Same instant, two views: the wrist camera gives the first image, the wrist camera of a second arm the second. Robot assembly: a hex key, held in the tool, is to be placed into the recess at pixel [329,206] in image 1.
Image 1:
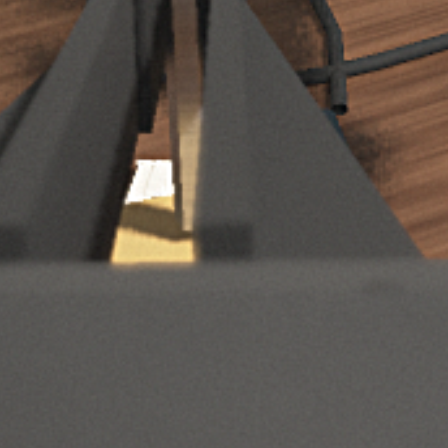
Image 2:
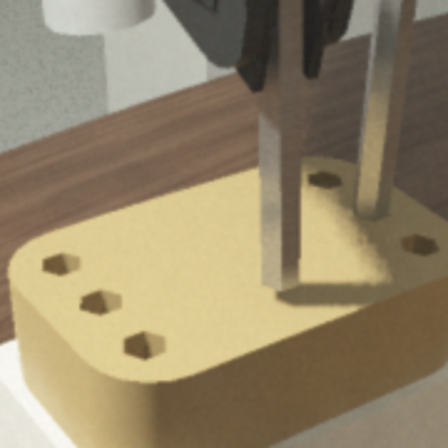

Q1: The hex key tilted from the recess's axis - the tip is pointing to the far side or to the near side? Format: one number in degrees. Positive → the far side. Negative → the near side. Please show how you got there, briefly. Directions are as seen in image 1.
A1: If it were straight, the hex key would be seen about 41° from end-on
It's seen about 42° from end-on
Its rear end leans 42 - 41 = 1° to the far side, so its tip points to the near side
So: -1
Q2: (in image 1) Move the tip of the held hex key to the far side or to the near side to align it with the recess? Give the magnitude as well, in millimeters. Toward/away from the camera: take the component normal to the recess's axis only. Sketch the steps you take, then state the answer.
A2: Image 1: tip at (194, 219), recess at (329, 206)
Image 2: tip at (280, 280), recess at (144, 345)
Let g be the gap along the axis, d the offset away from image 1's camera, and s the offset to the right in image 1
s ≈ -25.8 mm
In image 1 it looks -1.2 mm out along the axis: 0.65 g + 0.75 d + 0.08 s = -1.2
In image 2 it looks 10.2 mm out along the axis: 0.79 g - 0.55 d - 0.27 s = 10.2
Solving: g = 3.1 mm, d = -1.5 mm
So: Far side, 1.5 mm
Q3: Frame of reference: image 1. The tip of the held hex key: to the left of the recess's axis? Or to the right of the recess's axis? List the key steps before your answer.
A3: Tip at (194, 219), recess at (329, 206)
Gap along the axis ≈ 3.2 mm
Pushed straight in, it lands at (196, 230)
Its miss has a component of 135.4 px left
Scale that way ≈ 5.25 px/mm
Offset = 135.4 / 5.25 = 25.8 mm
So: Left
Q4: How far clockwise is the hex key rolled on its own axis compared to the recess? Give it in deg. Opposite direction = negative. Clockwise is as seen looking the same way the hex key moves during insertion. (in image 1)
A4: 6
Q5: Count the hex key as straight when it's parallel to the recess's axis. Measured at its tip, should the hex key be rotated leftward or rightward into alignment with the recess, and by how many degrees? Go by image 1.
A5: Rightward, 5°
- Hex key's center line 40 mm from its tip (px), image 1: (186, 48)
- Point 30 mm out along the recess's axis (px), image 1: (322, 89)
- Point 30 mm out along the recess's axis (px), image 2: (141, 175)
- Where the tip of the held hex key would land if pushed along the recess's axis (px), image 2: (279, 295)
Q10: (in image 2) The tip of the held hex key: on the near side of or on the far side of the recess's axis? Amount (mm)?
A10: Far side, 14.5 mm
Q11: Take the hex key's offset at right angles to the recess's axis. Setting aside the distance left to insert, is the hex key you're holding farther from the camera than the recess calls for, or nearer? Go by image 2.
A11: Farther
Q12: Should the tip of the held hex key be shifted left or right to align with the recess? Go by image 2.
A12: Left
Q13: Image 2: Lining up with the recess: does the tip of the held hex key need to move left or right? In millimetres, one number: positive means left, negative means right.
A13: 21.4
